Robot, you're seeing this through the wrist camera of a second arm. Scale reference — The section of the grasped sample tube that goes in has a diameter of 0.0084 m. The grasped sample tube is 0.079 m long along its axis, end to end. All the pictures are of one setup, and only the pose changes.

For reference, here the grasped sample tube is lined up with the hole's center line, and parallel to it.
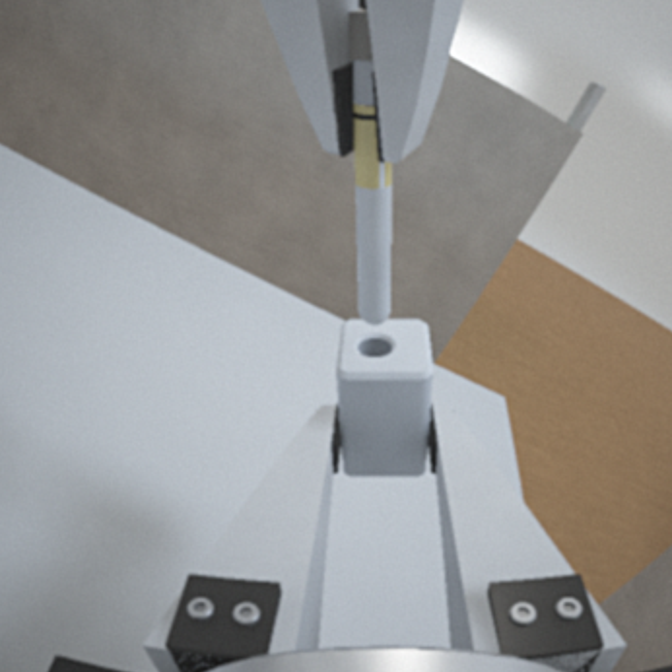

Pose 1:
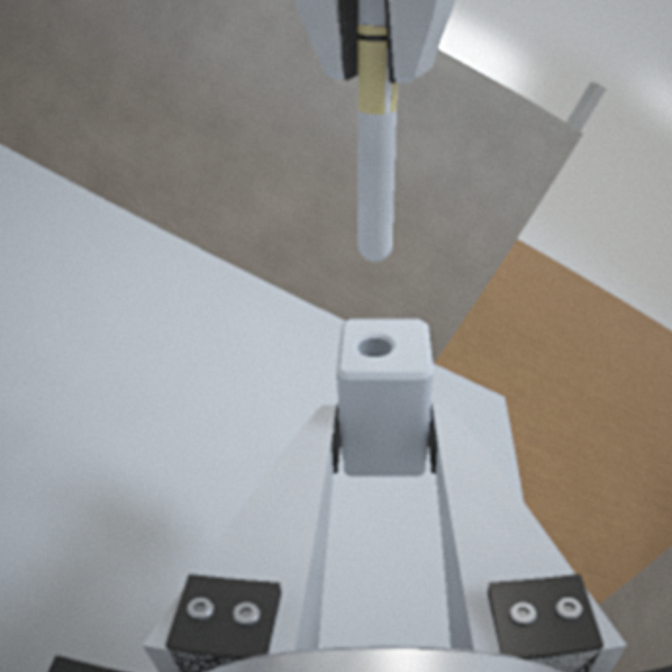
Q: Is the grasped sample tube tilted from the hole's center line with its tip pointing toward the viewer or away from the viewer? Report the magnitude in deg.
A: away, 5°

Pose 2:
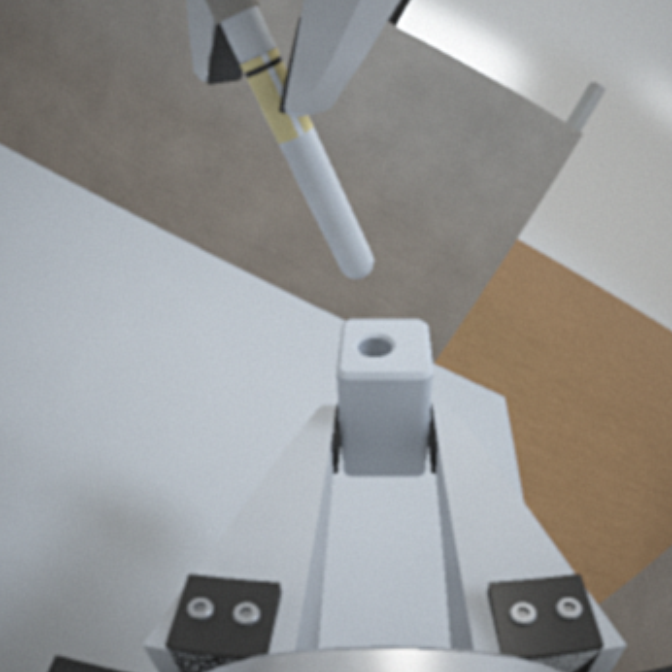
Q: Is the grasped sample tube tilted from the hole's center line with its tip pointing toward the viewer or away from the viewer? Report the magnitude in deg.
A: away, 2°

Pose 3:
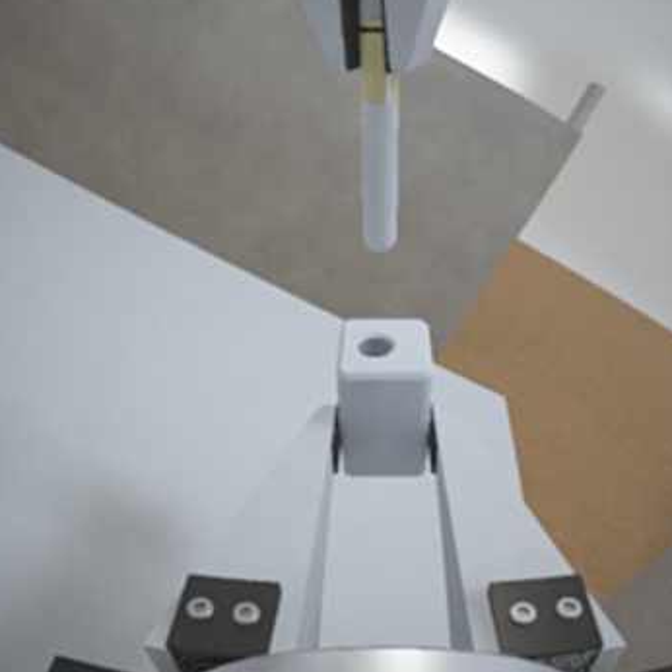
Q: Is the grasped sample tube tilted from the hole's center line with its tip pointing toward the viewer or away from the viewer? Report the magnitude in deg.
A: away, 1°

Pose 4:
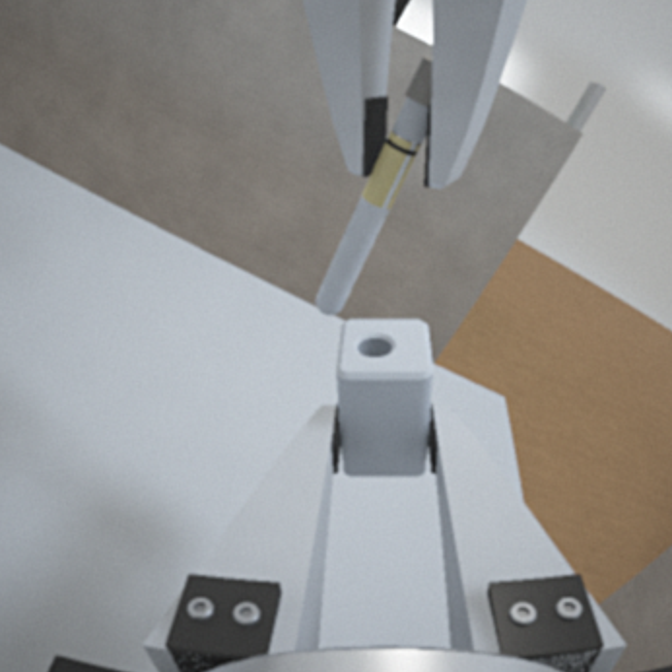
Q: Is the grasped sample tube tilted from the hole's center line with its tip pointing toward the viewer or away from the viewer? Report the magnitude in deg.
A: away, 3°

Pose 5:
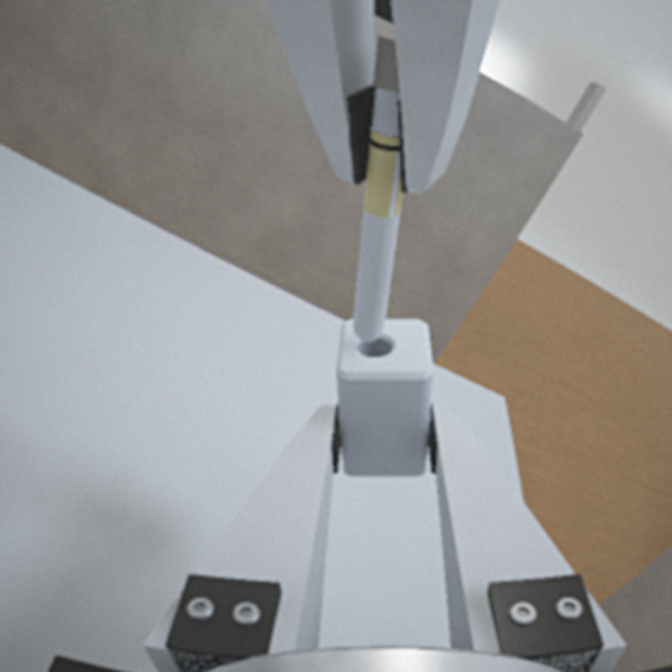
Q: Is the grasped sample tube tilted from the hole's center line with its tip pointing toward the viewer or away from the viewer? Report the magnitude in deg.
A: away, 5°

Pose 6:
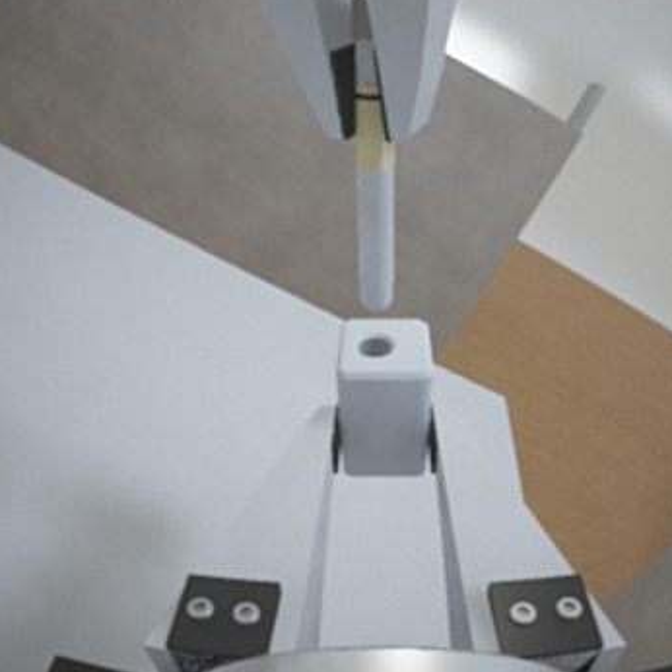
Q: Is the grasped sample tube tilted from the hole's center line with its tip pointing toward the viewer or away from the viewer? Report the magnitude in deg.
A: 0°

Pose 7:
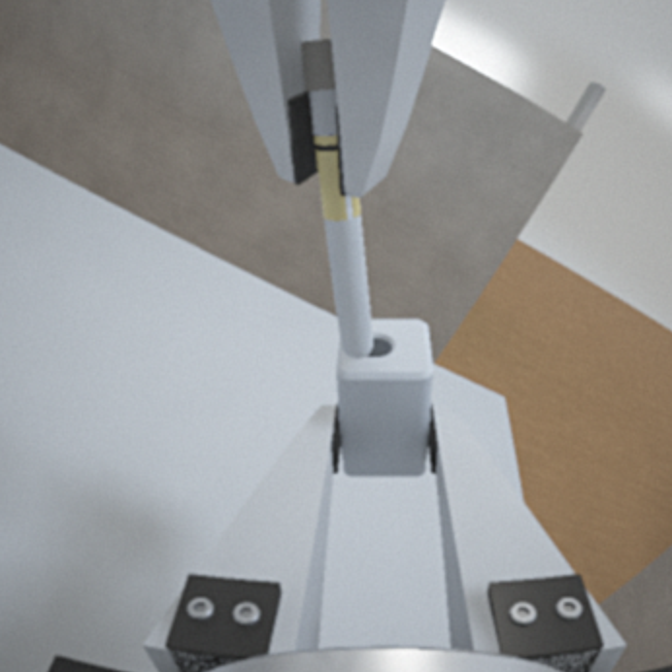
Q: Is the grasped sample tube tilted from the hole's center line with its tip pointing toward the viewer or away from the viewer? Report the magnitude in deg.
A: toward, 3°
